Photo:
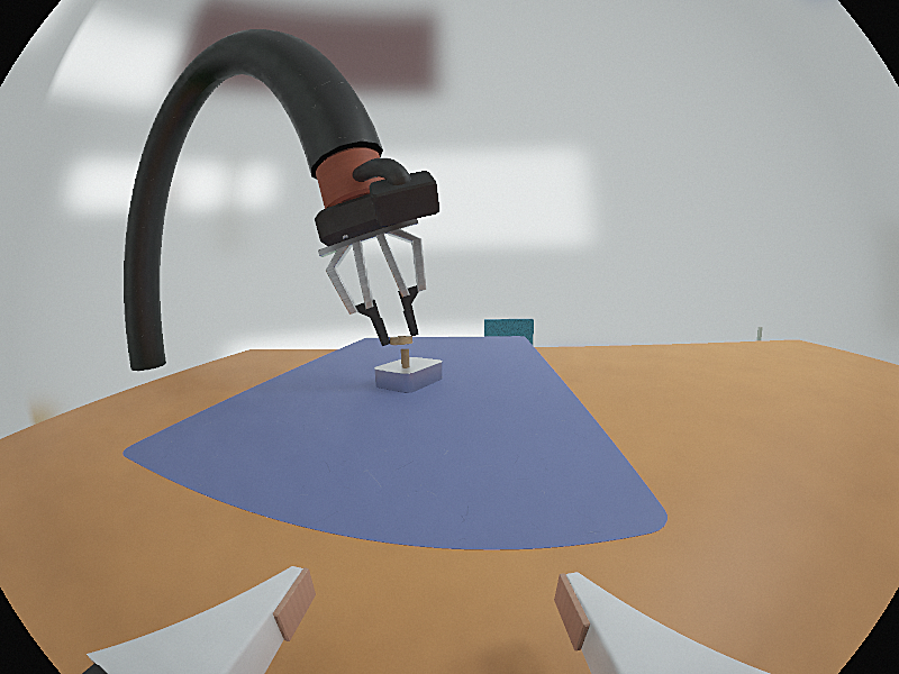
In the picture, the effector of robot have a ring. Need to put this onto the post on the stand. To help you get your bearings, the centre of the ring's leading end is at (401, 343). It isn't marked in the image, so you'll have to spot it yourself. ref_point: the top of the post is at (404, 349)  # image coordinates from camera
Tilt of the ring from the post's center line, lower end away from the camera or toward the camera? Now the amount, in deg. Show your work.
If it were straight, the ring would be seen about 81° from end-on
It's seen about 84° from end-on
Its top leans 84 - 81 = 3° away from the camera, so its lower end points toward the camera
=> Toward, 3°

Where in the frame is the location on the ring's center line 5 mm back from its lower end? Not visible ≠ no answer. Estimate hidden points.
(401, 338)

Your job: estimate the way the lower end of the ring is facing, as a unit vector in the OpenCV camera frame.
[0.06, 0.99, 0.09]

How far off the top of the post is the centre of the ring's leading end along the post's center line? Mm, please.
5.2 mm

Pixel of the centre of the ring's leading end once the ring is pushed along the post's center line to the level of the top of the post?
(401, 349)
